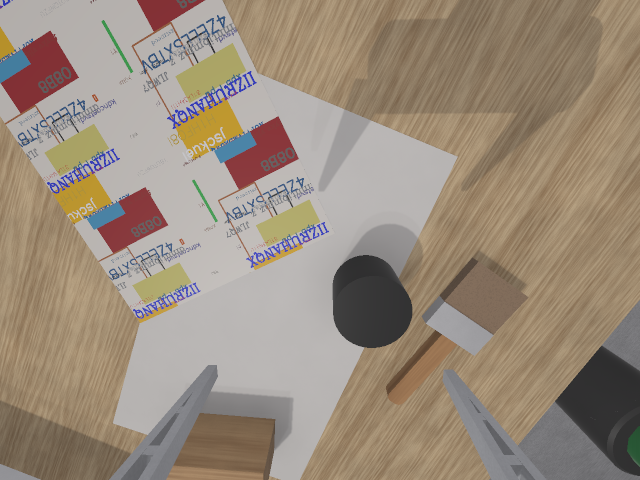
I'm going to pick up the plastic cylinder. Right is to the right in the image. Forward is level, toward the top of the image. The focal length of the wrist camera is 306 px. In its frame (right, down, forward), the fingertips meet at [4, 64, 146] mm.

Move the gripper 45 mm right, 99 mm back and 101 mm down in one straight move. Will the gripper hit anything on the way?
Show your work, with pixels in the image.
Path of the gripper's tip: [328, 373] to [379, 395]
Height above the table: 138 mm to 37 mm
Nothing is in the way.
Answer: No.
